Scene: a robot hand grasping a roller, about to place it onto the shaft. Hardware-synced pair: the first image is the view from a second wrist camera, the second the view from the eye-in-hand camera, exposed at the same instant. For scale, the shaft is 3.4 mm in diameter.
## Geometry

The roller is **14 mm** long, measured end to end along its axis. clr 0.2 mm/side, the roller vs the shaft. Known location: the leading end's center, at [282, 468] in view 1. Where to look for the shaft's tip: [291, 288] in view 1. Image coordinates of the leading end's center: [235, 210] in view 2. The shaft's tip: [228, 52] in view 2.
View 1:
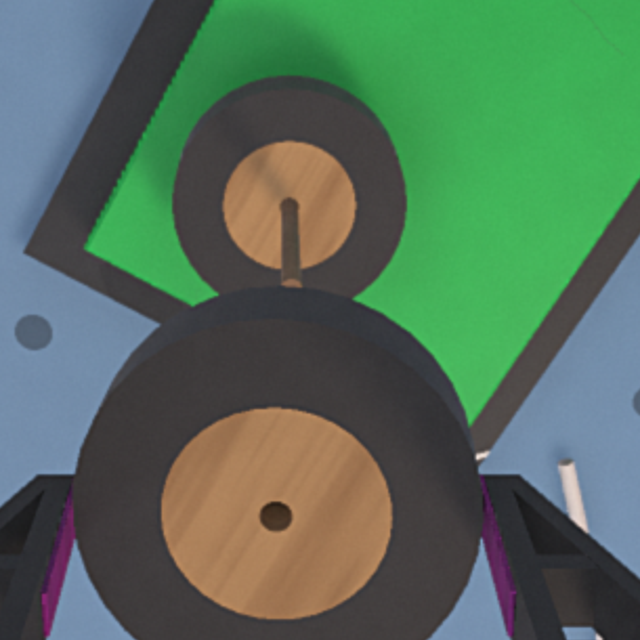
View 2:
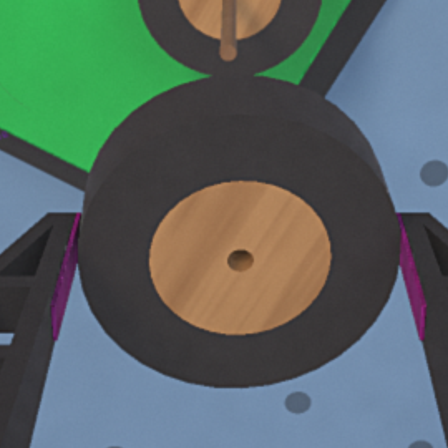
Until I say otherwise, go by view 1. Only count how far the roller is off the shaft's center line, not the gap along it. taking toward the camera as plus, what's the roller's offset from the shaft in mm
+1.7 mm
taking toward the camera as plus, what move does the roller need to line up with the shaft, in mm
-1.7 mm
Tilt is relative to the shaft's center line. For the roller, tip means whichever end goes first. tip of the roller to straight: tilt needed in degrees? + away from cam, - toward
-4°
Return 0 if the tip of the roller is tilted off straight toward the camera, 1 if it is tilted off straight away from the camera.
1
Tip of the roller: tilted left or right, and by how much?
Right by 3°
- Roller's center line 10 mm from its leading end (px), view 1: [278, 501]
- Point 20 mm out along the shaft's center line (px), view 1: [292, 332]
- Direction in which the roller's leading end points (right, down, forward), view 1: [0.06, -0.34, 0.94]
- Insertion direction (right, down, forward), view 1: [0.00, -0.41, 0.91]
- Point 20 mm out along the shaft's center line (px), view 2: [227, 86]
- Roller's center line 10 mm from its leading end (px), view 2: [238, 245]
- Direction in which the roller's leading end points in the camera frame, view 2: [-0.06, -0.47, 0.88]
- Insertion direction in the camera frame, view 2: [0.00, -0.41, 0.91]
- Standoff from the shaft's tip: 70.1 mm
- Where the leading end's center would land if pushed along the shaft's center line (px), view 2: [236, 60]
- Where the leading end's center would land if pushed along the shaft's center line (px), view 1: [281, 279]
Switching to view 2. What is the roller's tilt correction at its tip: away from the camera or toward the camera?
The tip needs 4° away from the camera.
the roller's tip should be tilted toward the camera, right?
no
